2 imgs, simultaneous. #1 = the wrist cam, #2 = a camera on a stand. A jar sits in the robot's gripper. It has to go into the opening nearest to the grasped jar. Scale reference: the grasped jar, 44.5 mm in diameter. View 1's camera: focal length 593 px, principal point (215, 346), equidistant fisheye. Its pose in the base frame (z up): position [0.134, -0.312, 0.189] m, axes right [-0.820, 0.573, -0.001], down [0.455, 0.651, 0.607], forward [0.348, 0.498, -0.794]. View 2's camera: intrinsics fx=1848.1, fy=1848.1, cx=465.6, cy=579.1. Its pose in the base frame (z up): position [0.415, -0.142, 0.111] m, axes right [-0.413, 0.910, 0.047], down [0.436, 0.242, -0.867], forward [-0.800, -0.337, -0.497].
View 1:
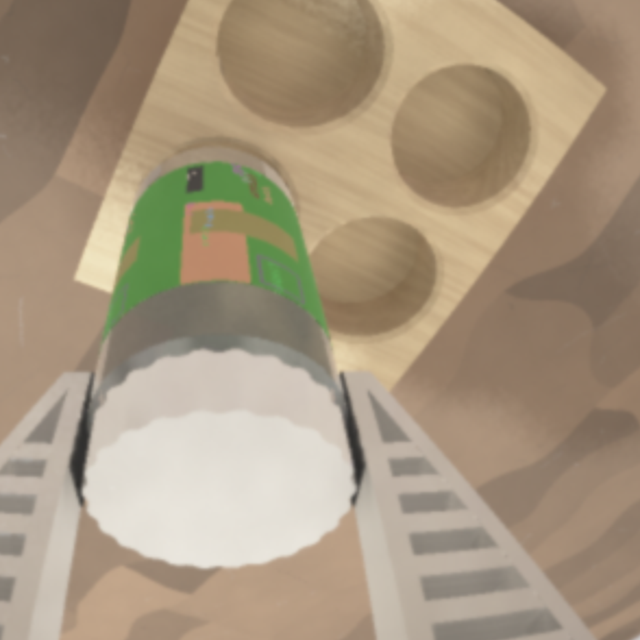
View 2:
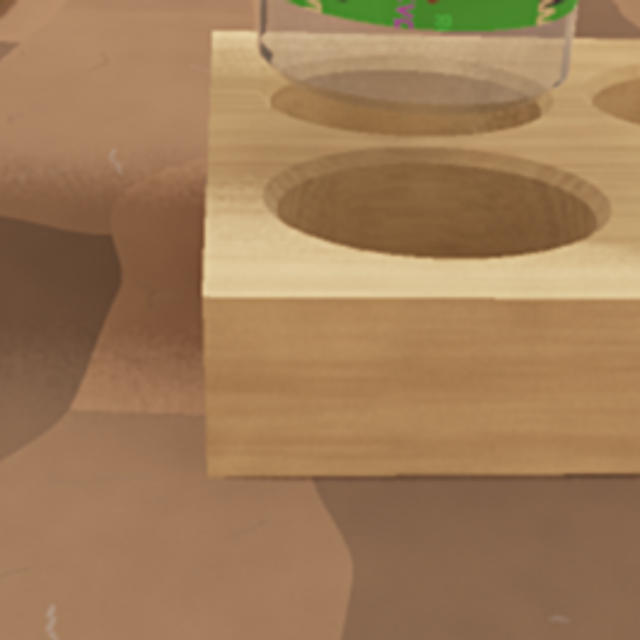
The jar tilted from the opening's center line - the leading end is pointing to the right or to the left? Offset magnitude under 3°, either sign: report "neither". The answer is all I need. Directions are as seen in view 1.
neither
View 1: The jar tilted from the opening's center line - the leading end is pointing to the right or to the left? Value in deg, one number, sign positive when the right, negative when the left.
-0.8
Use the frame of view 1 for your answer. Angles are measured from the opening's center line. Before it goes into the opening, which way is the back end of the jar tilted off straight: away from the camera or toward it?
The back end is tilted 2.8° away from the camera.
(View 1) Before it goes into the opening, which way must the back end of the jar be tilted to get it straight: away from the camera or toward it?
The back end must be tilted 2.8° toward the camera.
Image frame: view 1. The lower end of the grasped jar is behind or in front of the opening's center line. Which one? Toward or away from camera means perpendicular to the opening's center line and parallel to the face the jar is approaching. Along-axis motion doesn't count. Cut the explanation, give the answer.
in front
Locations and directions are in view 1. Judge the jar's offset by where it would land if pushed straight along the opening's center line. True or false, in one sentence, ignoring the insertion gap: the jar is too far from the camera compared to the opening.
False, it is not too far from the camera.
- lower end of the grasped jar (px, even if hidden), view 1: (213, 220)
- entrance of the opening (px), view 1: (216, 216)
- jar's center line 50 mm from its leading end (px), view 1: (215, 337)
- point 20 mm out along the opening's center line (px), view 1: (216, 247)
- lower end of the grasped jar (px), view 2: (413, 69)
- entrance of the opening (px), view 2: (437, 198)
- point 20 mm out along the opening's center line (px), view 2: (443, 60)
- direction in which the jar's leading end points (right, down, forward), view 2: [-0.08, 0.85, 0.53]
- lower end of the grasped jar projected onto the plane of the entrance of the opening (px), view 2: (409, 186)
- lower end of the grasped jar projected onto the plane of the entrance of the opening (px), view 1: (213, 196)
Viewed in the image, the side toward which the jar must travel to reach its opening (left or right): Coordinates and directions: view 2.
Right
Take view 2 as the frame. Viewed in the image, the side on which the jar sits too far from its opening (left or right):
Left
